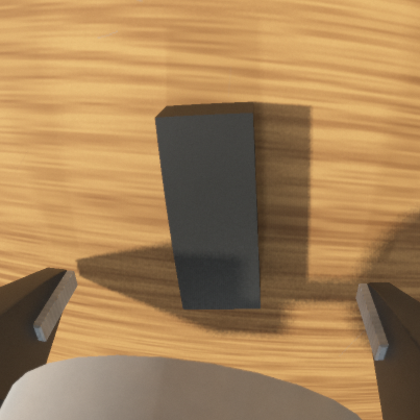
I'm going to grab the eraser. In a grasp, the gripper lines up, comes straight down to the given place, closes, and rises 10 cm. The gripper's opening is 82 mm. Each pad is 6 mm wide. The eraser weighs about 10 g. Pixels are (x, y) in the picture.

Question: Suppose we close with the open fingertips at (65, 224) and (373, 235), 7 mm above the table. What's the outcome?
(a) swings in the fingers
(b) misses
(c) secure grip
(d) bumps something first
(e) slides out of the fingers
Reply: c
